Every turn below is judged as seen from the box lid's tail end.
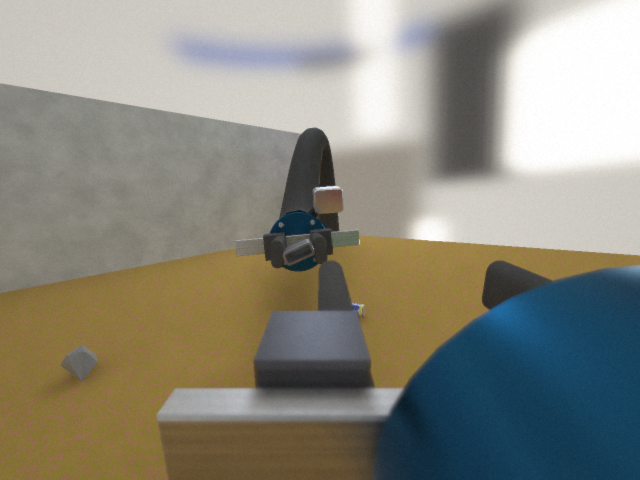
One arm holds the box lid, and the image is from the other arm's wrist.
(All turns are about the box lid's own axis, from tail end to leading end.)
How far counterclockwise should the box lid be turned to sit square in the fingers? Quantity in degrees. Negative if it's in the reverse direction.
19.4
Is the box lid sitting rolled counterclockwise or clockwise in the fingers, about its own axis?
Clockwise
